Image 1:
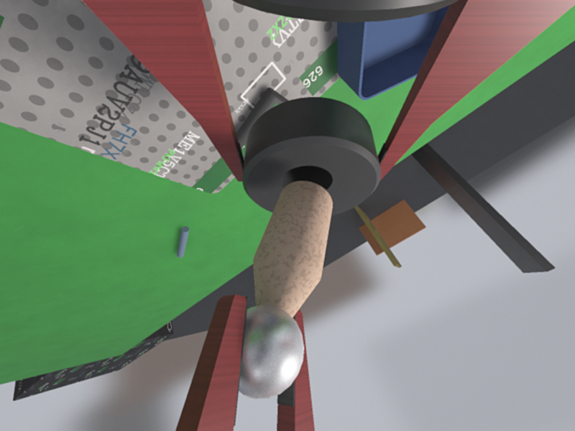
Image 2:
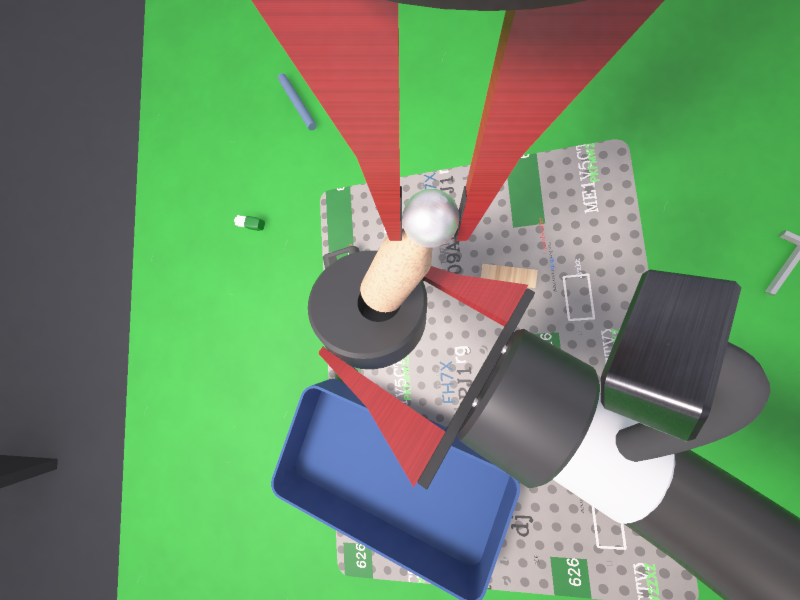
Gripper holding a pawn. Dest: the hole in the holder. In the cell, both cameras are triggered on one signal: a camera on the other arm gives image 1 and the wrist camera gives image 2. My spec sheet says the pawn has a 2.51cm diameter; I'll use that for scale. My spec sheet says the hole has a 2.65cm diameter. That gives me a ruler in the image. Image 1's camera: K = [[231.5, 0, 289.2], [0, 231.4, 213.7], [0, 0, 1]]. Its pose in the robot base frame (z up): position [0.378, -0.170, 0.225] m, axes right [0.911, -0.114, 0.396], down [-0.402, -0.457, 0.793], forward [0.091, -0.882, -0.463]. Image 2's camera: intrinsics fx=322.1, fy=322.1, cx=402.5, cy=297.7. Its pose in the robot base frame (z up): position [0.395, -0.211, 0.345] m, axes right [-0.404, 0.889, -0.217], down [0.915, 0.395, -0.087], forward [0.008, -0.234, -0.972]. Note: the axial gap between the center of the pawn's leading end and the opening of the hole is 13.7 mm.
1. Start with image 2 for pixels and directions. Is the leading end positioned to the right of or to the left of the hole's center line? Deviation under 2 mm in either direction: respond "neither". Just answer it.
Right
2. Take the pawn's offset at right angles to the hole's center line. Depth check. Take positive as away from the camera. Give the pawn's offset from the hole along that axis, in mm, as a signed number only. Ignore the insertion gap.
-2
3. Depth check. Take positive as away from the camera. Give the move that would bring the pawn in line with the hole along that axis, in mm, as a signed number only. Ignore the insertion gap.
+2
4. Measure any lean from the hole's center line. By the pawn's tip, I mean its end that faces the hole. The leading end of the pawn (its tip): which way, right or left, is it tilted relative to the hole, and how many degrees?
Left, 22°
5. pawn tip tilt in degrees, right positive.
-22
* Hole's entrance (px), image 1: (306, 182)
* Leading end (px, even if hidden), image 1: (305, 202)
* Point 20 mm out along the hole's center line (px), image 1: (308, 217)
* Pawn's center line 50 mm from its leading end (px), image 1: (277, 301)
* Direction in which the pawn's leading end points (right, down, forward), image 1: [0.23, -0.68, 0.70]
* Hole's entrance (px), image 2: (379, 301)
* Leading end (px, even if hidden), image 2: (382, 292)
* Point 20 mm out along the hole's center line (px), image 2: (375, 285)
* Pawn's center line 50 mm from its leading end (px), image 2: (417, 239)
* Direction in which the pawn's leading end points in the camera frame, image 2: [-0.35, 0.44, 0.83]
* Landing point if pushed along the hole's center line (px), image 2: (384, 302)
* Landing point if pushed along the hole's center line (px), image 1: (305, 178)
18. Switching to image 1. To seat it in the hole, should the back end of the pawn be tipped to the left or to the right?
right
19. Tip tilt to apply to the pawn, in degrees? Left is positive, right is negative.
+12°
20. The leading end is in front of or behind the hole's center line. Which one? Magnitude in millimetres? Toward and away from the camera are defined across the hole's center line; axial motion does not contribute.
In front, 3 mm
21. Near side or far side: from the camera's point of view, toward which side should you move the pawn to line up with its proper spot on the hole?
Far side
